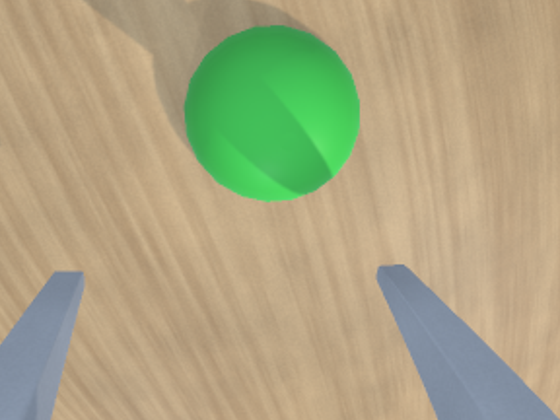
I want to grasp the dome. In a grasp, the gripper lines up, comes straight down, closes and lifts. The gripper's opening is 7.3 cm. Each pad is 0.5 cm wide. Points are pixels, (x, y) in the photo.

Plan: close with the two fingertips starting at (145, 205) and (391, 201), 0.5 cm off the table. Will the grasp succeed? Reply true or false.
false
